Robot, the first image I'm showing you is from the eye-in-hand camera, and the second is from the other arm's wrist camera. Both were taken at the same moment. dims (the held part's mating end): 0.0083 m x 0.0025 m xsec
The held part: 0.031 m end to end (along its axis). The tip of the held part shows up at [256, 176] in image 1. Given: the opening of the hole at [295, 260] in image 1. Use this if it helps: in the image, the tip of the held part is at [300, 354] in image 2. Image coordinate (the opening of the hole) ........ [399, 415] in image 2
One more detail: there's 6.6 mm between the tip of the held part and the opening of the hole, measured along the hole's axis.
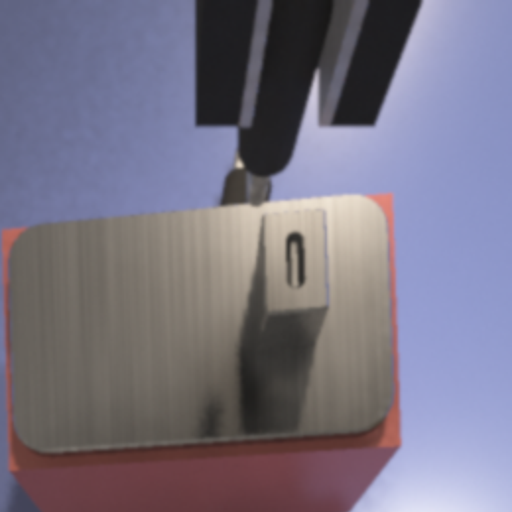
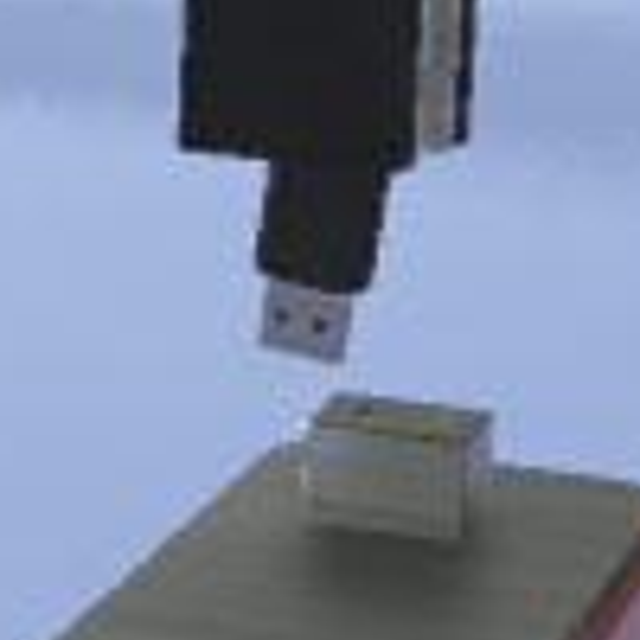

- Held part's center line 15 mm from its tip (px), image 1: [277, 77]
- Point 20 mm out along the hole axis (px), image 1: [323, 133]
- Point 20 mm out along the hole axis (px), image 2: [406, 199]
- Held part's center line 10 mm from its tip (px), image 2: [317, 245]
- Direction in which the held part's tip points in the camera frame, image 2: [-0.17, 0.95, 0.25]
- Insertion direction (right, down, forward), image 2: [-0.04, 0.96, 0.28]
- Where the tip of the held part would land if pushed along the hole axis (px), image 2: [298, 425]
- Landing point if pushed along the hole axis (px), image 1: [251, 214]
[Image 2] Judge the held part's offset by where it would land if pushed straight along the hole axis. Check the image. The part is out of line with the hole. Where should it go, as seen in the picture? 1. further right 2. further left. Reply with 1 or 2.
1
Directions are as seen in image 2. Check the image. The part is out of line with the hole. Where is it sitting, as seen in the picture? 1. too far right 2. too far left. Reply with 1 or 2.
2
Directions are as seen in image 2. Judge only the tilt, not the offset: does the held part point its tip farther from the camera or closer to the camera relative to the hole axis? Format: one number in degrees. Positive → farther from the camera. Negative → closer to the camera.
-1
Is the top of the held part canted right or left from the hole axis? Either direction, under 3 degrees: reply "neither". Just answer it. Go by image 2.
Right
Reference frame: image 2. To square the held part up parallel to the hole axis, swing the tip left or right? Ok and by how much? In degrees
8 degrees right
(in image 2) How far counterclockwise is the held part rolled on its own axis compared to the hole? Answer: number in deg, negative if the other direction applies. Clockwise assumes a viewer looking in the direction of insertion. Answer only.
-2
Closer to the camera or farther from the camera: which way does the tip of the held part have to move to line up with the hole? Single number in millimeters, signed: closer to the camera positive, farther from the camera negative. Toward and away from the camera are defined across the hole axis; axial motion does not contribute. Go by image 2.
-4
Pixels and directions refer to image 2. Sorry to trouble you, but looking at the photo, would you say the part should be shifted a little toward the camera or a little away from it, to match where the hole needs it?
away
